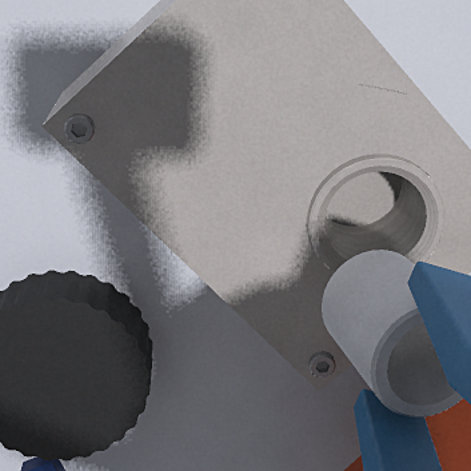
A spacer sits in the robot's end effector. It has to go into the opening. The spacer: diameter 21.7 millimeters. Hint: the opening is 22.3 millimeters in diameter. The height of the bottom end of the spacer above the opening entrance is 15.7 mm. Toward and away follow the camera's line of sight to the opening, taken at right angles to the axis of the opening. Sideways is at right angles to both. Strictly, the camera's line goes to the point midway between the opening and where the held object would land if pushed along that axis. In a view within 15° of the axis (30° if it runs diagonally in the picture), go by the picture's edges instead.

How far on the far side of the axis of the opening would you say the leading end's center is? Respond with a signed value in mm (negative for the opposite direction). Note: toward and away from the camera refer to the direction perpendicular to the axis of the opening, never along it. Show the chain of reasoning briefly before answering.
Leading end at x=373, y=300, opening at x=377, y=223
Gap along the axis ≈ 15.7 mm
Pushed straight in, it lands at x=358, y=265
Its miss has a component of 30.1 px to the far side
Scale that way ≈ 4.16 px/mm
Offset = 30.1 / 4.16 = 7.2 mm
Answer: 7.2
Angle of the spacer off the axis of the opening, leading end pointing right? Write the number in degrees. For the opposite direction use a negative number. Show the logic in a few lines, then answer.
Leading end at x=373, y=300
20 mm back along its center line: x=417, y=348
If it were straight, that would be at x=396, y=355
The difference has a component of 21.9 px right
At about 5.67 px/mm, that's 21.9 / 5.67 = 3.9 mm
Its rear end leans asin(3.9 / 20) = 11° that way, so its leading end points left
Answer: -11
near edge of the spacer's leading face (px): x=352, y=257
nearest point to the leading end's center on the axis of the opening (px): x=394, y=255
